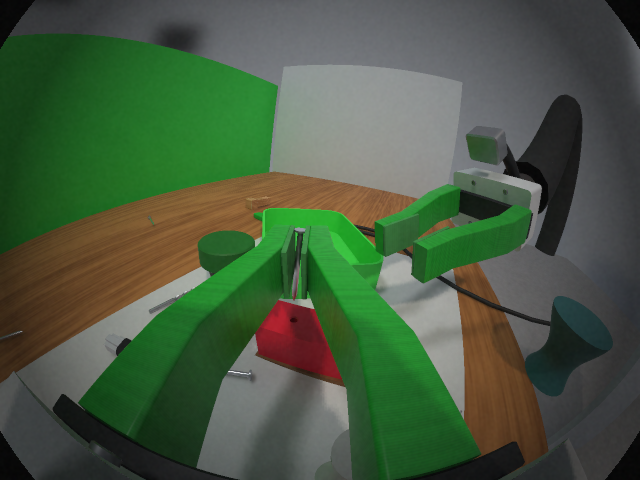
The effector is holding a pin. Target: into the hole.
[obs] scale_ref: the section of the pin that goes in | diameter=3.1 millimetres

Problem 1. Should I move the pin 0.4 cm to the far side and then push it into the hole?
No. That move goes the wrong way. Swing the pin's rear end 5° left and 3° to the near side, pivoting on its tip. Shift the pin 0.4 cm to the near side. Then slide it straight in.
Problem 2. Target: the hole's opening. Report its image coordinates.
(293, 319)
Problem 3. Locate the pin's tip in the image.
(293, 300)
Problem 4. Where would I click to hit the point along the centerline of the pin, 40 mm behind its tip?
(300, 233)
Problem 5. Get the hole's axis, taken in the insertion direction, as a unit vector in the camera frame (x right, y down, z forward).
[-0.05, 0.93, 0.37]
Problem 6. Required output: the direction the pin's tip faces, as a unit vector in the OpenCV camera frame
[-0.13, 0.94, 0.31]
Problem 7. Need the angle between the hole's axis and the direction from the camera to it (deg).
48°
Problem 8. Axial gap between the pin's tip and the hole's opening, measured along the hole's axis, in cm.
1.1 cm
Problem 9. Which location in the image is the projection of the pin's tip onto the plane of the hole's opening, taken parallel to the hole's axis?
(294, 315)
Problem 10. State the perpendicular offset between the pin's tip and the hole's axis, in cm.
0.4 cm
